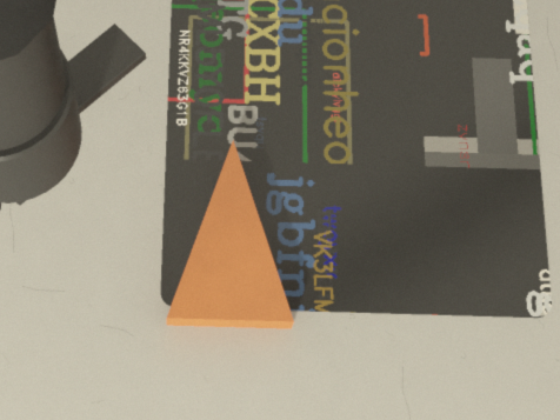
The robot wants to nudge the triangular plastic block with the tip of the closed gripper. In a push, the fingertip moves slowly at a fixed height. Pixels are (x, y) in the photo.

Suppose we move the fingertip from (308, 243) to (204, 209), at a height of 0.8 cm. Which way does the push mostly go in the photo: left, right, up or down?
left

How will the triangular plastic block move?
It slides, and turns counterclockwise by about 40° (seen from above).
